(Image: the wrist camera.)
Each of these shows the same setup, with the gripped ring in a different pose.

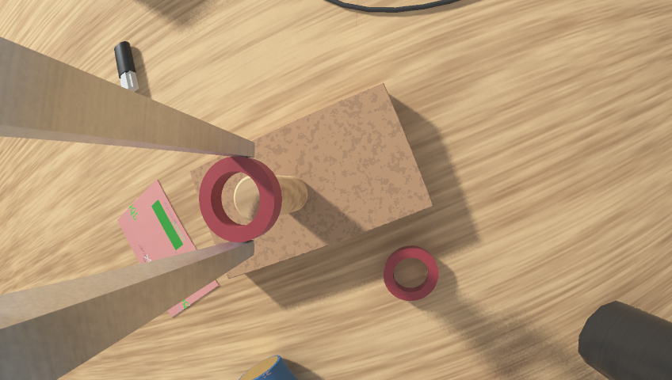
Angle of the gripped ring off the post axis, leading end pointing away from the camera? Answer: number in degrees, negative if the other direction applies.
0.1
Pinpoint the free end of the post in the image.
[253, 198]
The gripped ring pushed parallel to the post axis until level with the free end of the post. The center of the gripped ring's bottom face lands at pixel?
[253, 197]

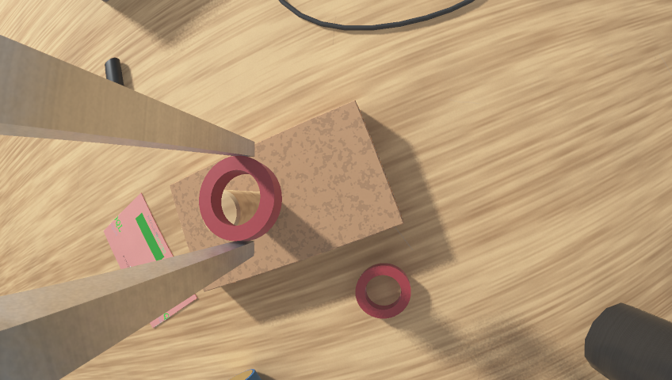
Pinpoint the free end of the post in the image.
[219, 212]
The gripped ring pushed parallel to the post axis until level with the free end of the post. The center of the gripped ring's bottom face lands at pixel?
[251, 200]

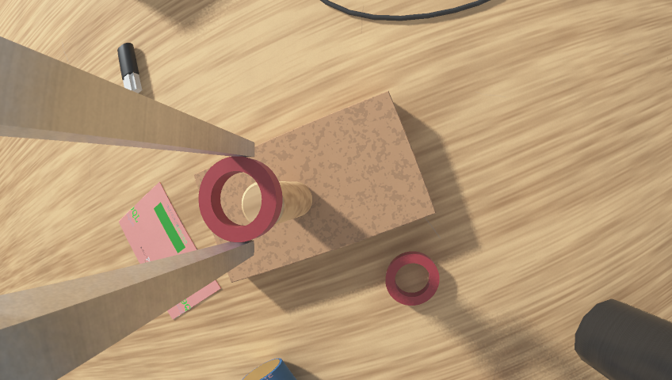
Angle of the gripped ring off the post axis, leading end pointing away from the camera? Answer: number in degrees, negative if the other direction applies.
2.8
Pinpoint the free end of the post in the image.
[261, 204]
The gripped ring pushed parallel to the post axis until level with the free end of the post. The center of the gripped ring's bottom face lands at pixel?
[255, 197]

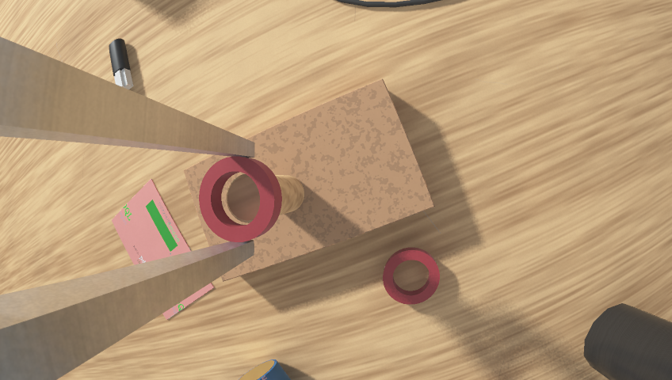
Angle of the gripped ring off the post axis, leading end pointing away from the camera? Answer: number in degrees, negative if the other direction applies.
0.0
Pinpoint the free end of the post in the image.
[246, 198]
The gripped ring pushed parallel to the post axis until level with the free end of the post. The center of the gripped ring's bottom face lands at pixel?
[246, 198]

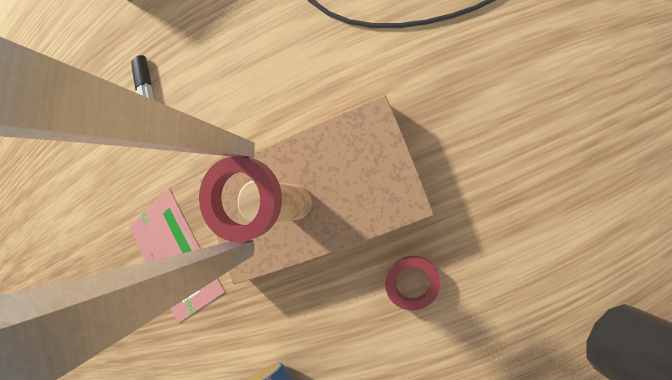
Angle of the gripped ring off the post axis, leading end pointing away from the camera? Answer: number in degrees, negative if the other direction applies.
2.9
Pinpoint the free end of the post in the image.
[255, 202]
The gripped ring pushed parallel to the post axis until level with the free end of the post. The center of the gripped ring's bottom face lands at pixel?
[261, 198]

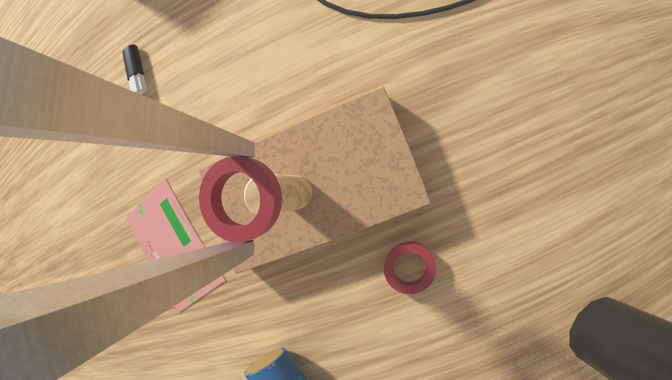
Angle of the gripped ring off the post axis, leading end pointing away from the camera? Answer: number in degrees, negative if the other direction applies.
0.0
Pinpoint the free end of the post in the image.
[262, 195]
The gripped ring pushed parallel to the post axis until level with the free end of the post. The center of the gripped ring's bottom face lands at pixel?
[263, 196]

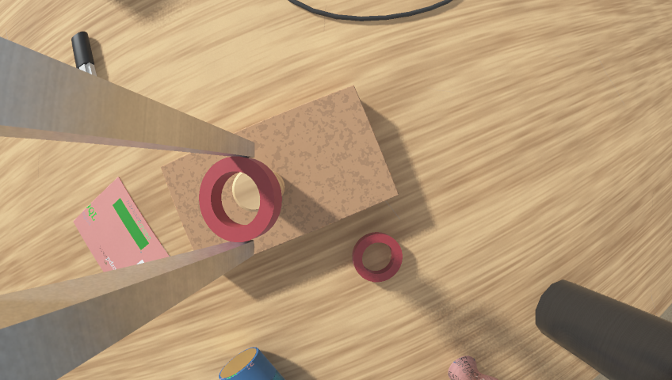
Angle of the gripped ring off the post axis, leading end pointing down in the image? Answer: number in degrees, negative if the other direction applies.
0.0
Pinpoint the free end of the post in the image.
[253, 189]
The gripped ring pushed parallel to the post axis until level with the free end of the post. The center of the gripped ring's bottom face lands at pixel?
[251, 196]

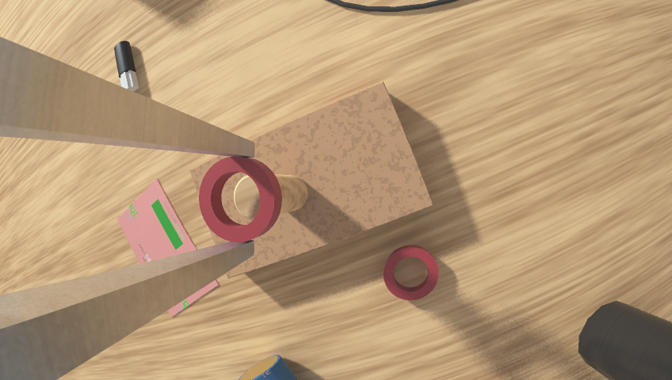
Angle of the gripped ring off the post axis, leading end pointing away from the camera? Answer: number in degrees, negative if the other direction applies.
0.0
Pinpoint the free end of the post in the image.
[253, 197]
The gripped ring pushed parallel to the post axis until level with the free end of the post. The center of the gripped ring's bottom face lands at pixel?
[253, 197]
